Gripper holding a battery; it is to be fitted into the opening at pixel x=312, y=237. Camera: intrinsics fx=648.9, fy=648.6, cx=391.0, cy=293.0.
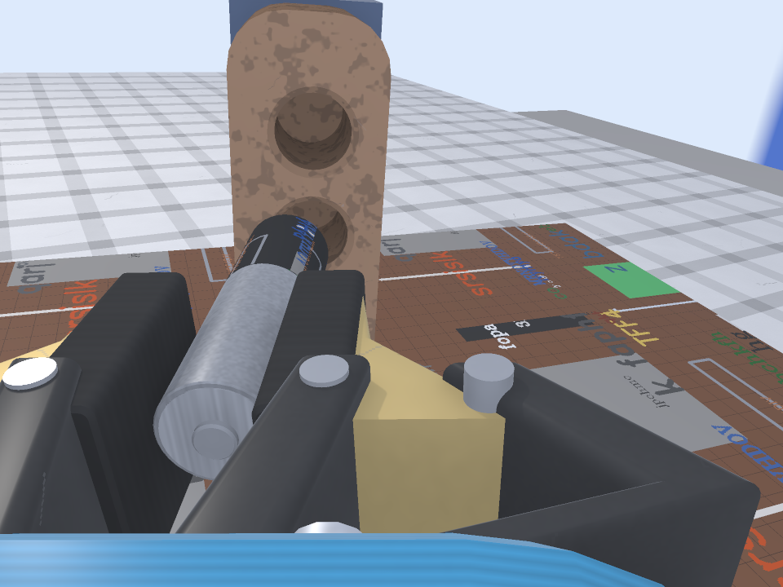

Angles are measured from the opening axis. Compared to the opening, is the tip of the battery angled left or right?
Right.
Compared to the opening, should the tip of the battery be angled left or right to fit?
Left.
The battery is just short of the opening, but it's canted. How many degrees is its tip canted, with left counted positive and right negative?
-9°
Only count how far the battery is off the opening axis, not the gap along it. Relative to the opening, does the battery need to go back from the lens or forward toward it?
Back from the lens, 7.7 mm.
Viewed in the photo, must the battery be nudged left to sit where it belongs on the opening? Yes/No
No
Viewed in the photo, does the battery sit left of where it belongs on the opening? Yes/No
Yes
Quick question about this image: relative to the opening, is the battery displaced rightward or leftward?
It's displaced leftward.
